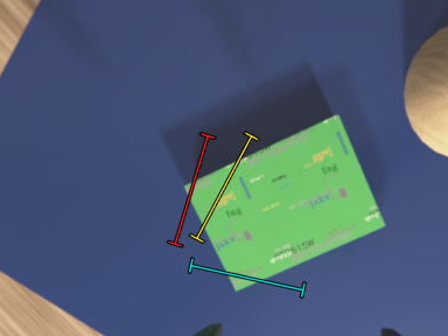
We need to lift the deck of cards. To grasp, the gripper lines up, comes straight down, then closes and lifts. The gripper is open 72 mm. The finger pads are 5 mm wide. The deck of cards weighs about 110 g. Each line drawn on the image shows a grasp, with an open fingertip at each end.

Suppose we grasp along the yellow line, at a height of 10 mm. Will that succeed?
No.
